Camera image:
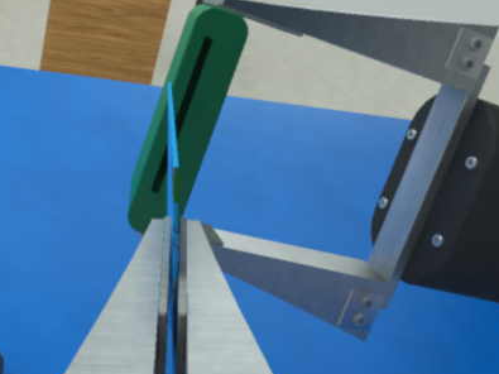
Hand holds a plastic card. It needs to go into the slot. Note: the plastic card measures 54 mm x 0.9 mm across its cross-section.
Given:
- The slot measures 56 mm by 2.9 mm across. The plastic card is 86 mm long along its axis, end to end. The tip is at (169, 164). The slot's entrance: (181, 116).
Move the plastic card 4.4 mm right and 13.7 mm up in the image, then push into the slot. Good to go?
Not yet. Roll the plastic card 19° clockwise, as seen from its tail end. Then make that move, and guide it straight in.
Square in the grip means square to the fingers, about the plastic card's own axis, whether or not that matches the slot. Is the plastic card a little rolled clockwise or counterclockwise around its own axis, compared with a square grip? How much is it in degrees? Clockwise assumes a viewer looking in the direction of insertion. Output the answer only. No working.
Counterclockwise, 2°
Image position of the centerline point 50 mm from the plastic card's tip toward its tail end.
(171, 227)
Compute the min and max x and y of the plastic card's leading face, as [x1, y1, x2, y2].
[167, 86, 170, 238]
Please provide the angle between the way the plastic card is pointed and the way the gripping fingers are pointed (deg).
5°
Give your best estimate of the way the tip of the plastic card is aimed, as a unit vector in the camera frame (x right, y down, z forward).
[-0.02, -0.19, 0.98]
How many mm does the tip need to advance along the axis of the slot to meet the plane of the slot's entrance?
Unclear when looking along the axis: about 0 to 16 mm. A look from the side would help.
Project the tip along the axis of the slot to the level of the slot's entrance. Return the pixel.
(168, 156)
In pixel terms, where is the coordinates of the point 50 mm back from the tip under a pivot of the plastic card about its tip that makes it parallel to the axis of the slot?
(175, 222)
